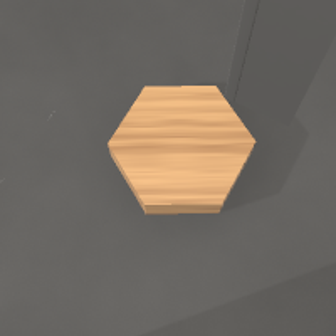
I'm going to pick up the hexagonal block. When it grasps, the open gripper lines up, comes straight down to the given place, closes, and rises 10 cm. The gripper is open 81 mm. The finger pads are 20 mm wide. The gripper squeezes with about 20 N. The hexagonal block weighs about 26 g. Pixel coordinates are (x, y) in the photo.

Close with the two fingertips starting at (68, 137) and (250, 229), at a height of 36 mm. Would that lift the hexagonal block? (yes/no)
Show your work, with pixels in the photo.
Way in: clear.
Between the pads: nothing. They close 21 mm short of it.
Answer: no
